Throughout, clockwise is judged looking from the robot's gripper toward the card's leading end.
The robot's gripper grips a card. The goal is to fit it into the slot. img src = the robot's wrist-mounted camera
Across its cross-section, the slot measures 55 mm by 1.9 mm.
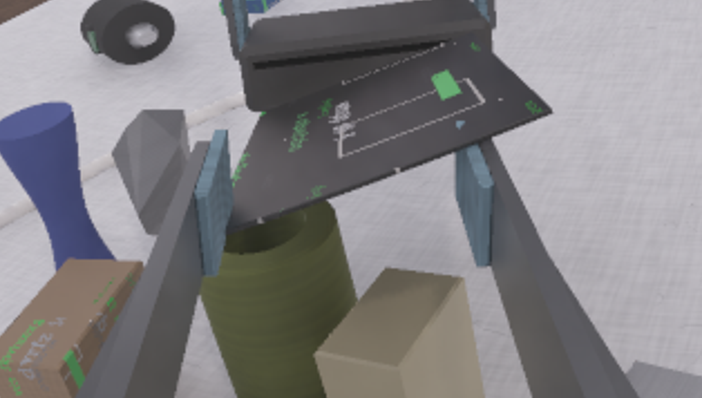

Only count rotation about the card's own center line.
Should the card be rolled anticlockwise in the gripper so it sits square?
no
